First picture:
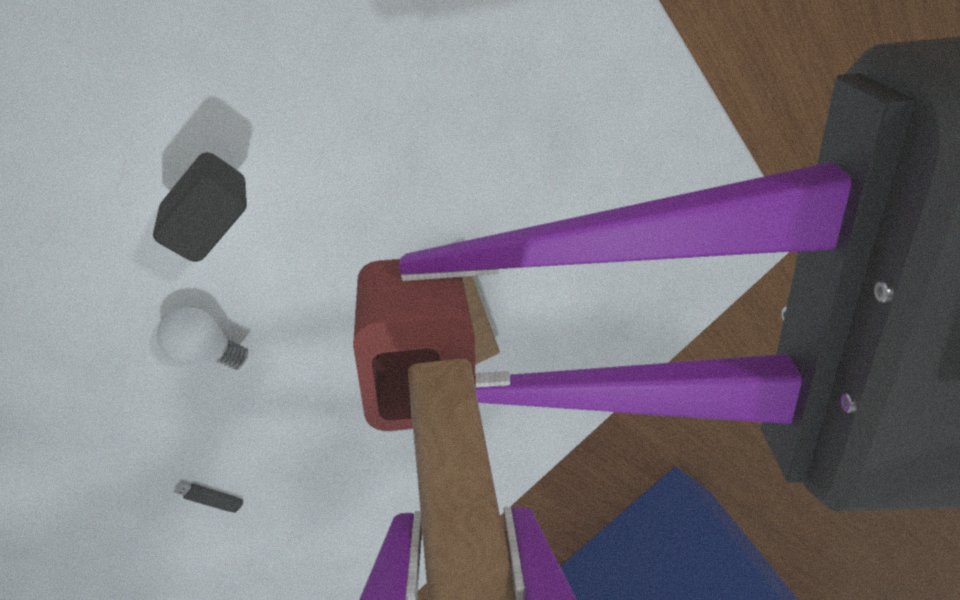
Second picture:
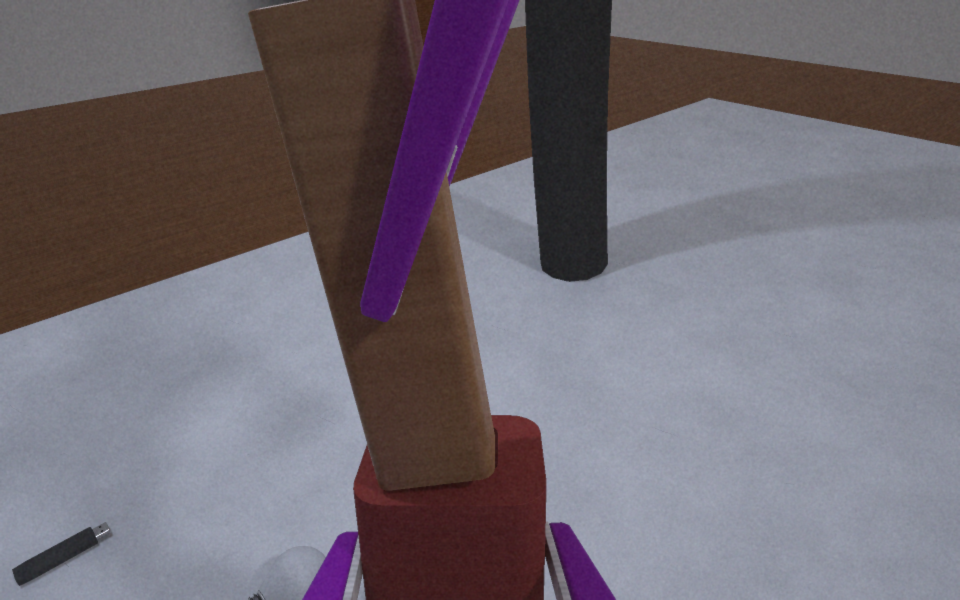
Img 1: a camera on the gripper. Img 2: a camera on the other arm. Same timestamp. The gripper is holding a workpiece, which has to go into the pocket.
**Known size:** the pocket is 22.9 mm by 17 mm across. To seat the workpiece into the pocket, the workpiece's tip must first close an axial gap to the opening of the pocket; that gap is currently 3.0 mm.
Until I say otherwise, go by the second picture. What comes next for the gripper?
Swing the workpiece's tail end 8° right, pivoting on its tip. Shift the workpiece 0.6 mm right and 8.0 mm to the far side. Then slide it straight in.
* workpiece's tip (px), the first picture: (440, 389)
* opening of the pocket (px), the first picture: (408, 385)
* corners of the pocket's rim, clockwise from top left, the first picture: (370, 353), (439, 347), (443, 415), (380, 421)
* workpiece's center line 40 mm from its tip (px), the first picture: (461, 539)
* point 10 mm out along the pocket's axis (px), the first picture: (410, 413)
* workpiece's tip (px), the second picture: (438, 458)
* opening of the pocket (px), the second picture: (441, 447)
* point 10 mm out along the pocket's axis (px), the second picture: (439, 404)
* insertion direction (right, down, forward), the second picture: [0.02, 0.94, 0.35]
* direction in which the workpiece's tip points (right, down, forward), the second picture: [0.16, 0.92, 0.36]
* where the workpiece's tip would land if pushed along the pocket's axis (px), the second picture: (439, 472)
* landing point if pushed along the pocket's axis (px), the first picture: (439, 381)
